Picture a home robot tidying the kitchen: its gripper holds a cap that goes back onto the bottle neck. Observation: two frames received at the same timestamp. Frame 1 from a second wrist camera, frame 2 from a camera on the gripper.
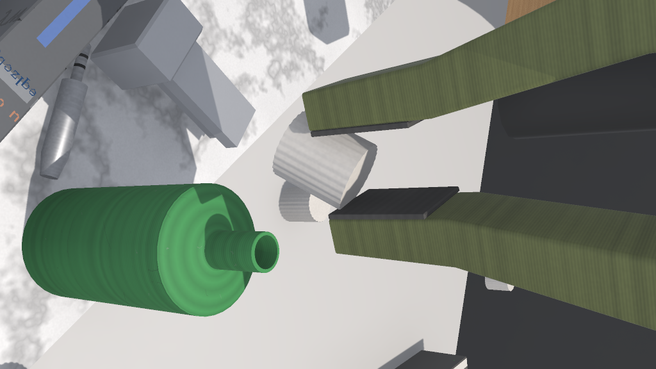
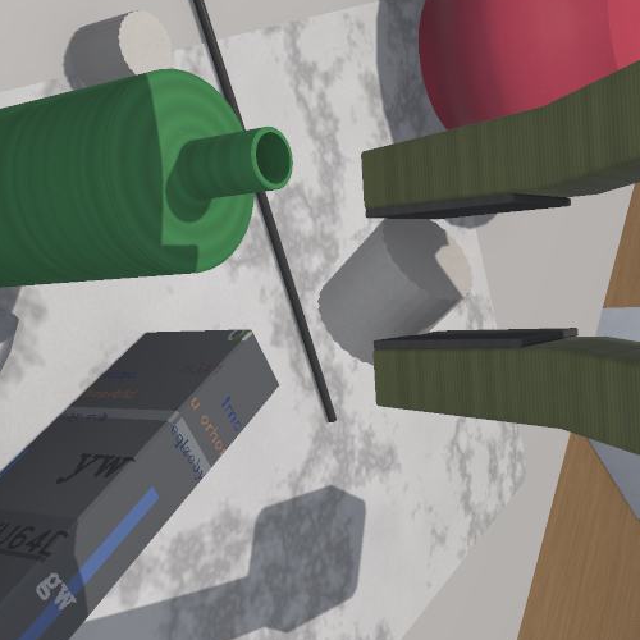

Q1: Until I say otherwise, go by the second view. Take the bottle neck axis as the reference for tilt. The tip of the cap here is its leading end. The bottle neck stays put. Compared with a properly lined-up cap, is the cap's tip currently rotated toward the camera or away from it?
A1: The tip is rotated 8° away from the camera.

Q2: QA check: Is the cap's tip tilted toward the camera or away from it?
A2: The tip is tilted 8° away from the camera.

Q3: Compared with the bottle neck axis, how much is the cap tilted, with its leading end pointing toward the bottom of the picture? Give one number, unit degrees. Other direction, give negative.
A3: 34

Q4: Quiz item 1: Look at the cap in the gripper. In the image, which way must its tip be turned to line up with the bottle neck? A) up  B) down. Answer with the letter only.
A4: A
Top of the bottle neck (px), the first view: (266, 252)
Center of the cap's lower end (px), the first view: (292, 142)
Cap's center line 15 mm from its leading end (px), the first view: (352, 174)
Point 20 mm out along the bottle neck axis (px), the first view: (333, 255)
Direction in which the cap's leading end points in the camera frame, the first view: [-0.85, -0.46, 0.25]
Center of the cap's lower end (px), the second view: (362, 321)
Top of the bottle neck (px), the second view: (273, 158)
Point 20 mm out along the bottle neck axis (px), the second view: (377, 141)
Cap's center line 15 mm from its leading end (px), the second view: (421, 261)
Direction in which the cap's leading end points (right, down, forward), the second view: [-0.57, 0.57, 0.59]
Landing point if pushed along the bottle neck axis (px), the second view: (283, 324)
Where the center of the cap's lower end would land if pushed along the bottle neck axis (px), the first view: (241, 147)

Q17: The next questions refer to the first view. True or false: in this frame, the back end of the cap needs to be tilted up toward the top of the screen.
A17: True

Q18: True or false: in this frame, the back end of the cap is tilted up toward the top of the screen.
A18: False
